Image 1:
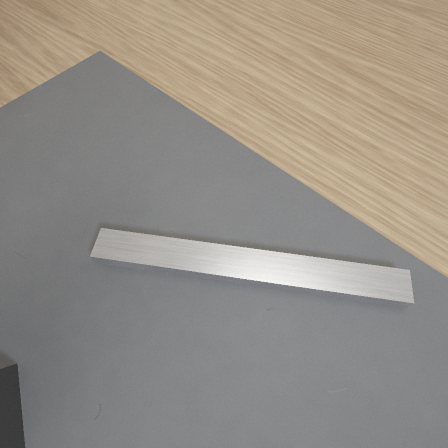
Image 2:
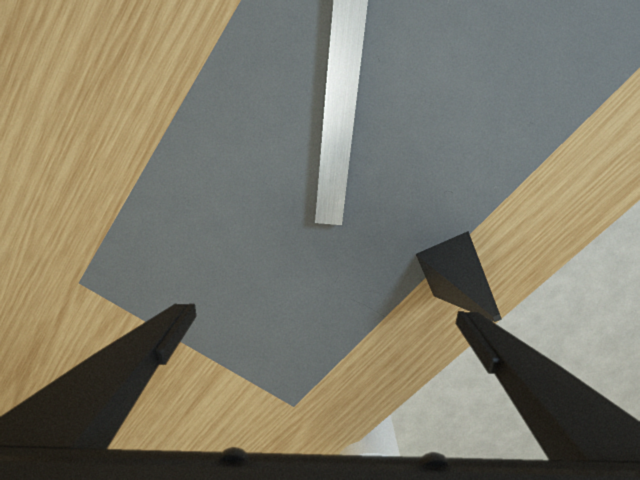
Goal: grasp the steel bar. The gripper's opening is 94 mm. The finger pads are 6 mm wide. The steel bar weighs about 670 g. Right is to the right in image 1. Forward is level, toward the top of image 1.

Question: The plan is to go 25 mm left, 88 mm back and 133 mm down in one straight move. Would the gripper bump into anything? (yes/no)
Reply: no
